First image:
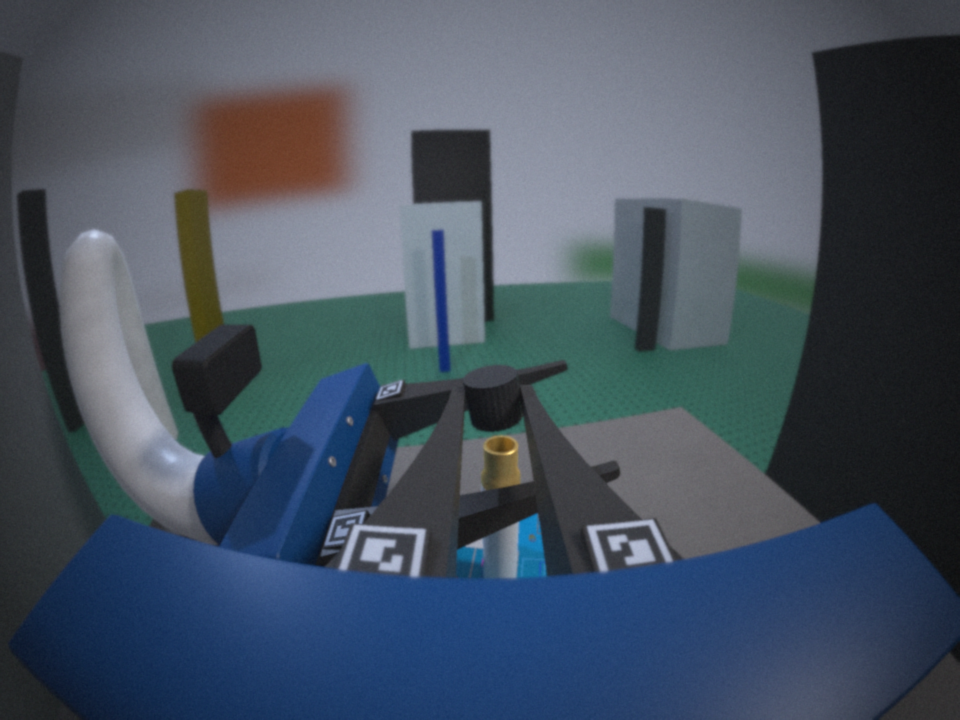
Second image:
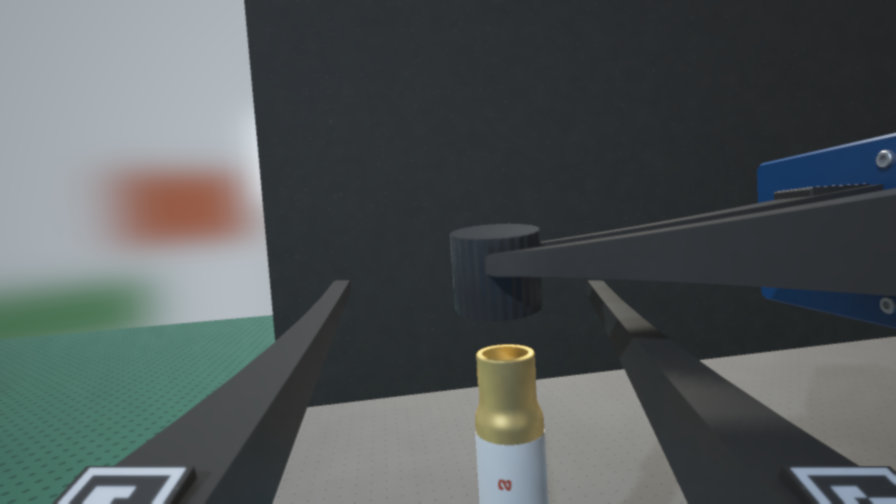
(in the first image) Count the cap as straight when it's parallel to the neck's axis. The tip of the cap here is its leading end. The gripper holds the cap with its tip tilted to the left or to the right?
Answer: The tip is tilted to the right.
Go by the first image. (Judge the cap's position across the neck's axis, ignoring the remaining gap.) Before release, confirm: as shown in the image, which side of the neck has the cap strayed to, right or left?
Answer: Left
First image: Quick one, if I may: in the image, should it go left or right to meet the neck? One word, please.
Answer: right
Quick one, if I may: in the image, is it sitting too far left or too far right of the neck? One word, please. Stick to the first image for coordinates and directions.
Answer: left
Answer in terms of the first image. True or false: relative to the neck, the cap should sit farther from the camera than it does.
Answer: False
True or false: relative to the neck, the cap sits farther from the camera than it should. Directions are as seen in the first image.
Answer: True
